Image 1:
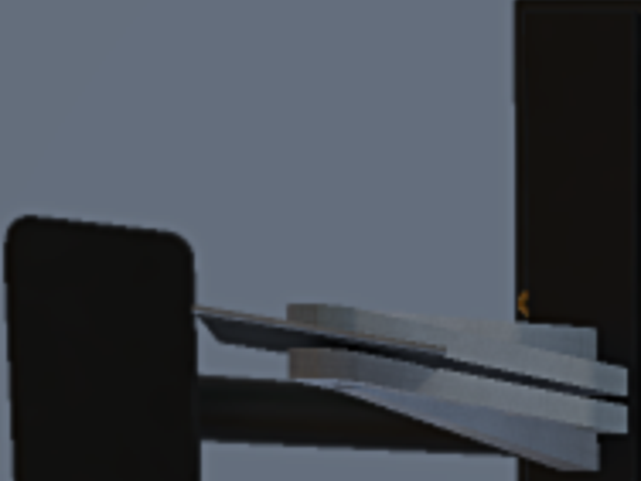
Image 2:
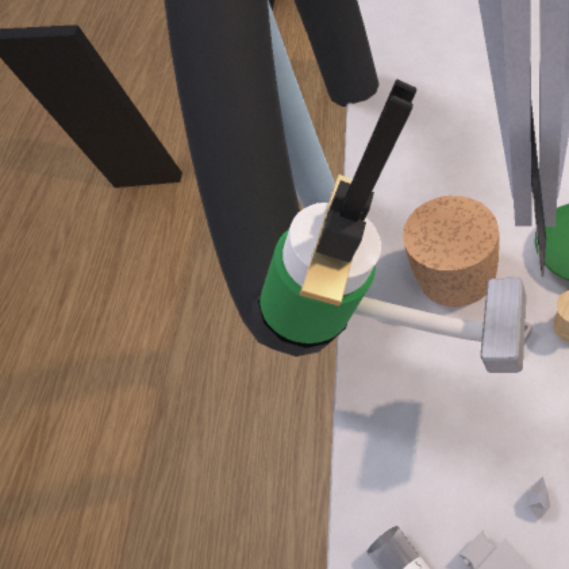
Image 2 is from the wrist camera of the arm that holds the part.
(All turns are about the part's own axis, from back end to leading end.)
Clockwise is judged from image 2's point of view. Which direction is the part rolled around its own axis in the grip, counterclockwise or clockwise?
Counterclockwise

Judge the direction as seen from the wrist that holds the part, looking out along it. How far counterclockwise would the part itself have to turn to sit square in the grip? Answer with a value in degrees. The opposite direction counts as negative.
-6

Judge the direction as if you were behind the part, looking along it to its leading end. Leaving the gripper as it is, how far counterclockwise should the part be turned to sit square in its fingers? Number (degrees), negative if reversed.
-6

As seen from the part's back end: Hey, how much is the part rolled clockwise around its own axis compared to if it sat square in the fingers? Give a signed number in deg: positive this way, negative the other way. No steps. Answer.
-6
